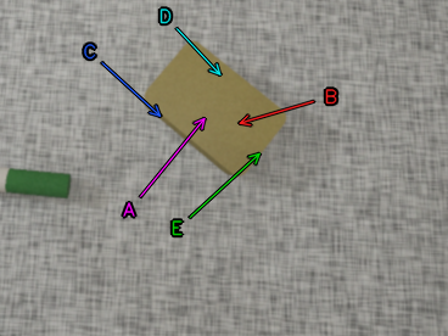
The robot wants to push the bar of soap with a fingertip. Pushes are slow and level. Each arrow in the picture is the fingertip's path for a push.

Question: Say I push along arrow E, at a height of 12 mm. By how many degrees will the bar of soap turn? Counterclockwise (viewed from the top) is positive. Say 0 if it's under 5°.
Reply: 27
